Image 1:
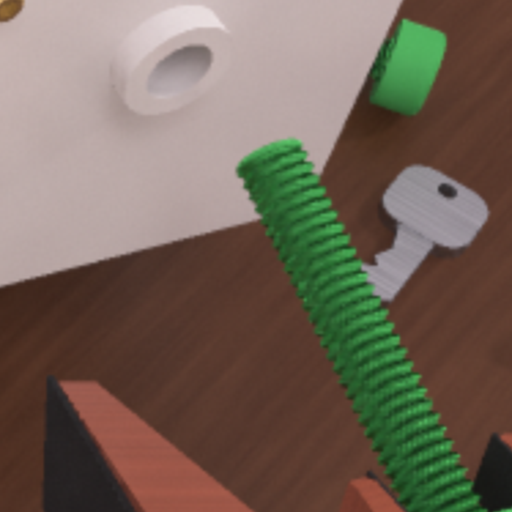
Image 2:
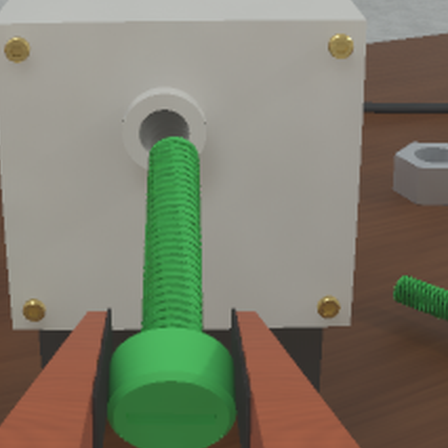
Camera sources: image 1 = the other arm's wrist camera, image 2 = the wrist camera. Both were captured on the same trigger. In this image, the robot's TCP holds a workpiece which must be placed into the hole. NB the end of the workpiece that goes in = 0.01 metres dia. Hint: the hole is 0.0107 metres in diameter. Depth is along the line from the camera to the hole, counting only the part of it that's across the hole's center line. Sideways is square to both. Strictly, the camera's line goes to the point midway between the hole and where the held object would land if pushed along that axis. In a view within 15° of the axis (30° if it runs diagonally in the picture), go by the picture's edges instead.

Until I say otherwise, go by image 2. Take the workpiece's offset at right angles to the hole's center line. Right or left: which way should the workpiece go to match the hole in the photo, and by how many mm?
Left, 2 mm
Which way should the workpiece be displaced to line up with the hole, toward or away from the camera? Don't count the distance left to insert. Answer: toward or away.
away
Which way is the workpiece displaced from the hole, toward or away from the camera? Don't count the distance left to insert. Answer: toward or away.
toward
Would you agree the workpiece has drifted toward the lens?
Yes
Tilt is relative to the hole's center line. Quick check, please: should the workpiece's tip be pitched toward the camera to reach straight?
No
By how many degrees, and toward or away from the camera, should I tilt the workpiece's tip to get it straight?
15.9 degrees, away from the camera.
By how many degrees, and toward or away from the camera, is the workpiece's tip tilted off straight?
15.9 degrees, toward the camera.
